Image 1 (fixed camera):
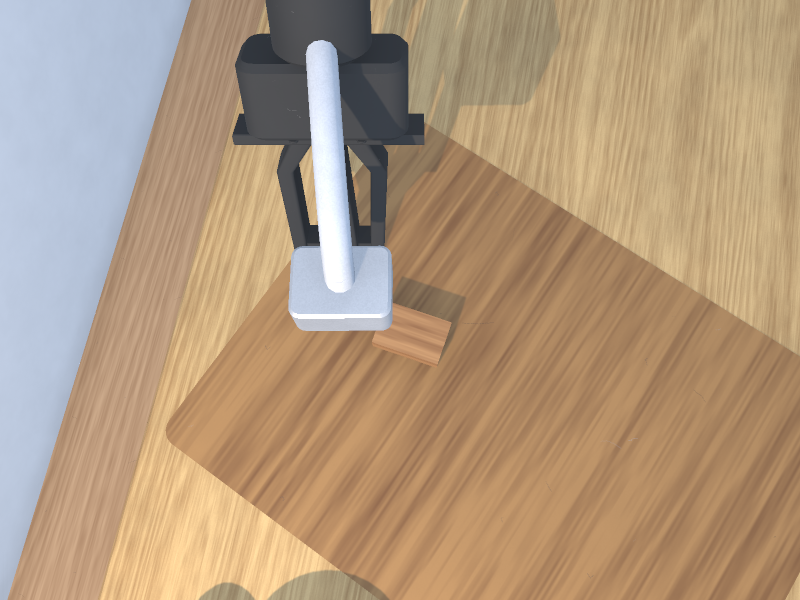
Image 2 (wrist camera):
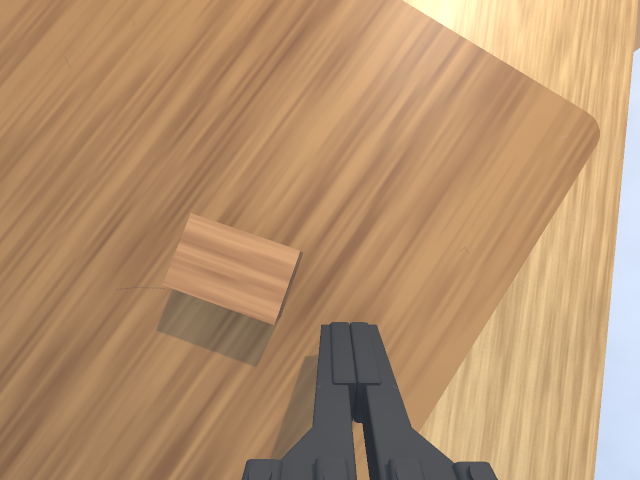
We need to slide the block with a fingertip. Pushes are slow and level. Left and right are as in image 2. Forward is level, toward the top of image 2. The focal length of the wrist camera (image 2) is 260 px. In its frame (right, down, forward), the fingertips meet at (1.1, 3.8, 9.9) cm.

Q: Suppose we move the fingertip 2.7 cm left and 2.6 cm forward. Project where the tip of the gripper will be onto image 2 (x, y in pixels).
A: (278, 271)

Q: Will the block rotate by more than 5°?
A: Yes.
